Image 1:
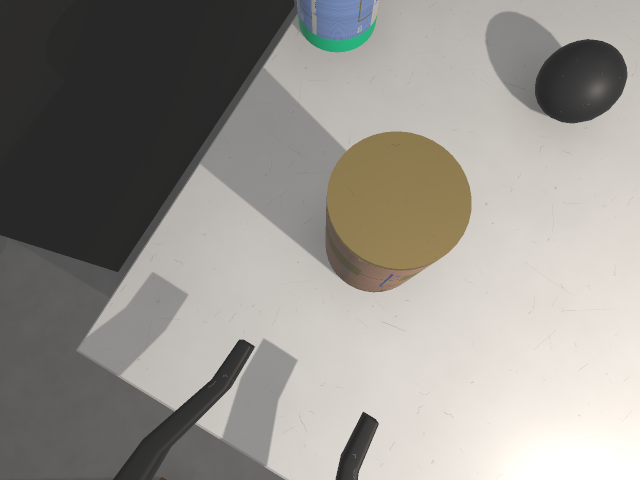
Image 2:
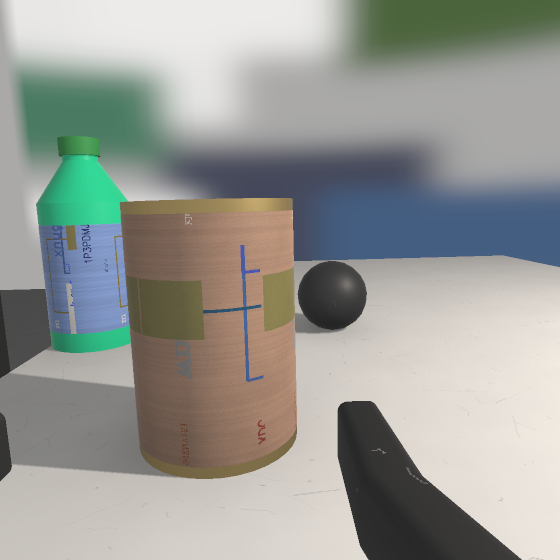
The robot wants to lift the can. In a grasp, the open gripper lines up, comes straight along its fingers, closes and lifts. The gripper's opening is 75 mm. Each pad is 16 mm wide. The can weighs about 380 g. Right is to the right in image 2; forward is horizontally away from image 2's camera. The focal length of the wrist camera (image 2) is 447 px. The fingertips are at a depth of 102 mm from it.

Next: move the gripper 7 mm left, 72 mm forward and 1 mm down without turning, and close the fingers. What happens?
A finger catches its edge, and pushes it aside.

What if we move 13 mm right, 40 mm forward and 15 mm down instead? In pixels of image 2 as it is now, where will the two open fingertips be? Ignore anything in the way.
[127, 421] and [361, 414]
